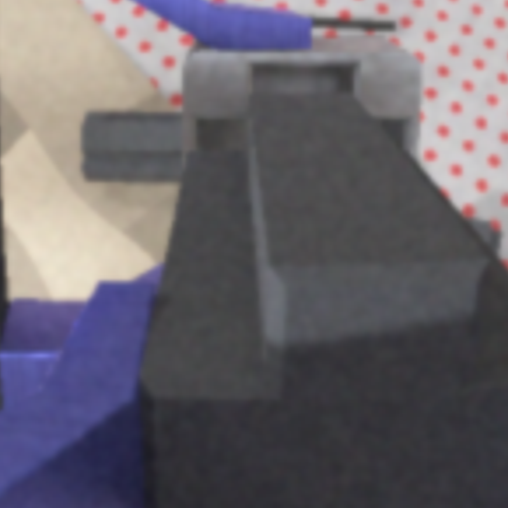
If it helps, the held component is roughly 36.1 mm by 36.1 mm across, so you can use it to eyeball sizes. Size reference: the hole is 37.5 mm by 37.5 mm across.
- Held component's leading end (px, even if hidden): [296, 197]
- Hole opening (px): [301, 170]
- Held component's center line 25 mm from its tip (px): [311, 253]
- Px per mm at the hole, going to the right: 5.6
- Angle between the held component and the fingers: 6 degrees
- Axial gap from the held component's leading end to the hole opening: 10 mm
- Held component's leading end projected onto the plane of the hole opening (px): [292, 179]
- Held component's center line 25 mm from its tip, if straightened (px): [311, 253]
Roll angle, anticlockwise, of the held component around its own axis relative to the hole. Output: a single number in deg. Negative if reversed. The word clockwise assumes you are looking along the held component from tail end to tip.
0
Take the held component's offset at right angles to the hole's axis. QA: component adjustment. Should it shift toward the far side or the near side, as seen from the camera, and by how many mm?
Near side, 1 mm
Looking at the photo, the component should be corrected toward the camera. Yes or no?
Yes
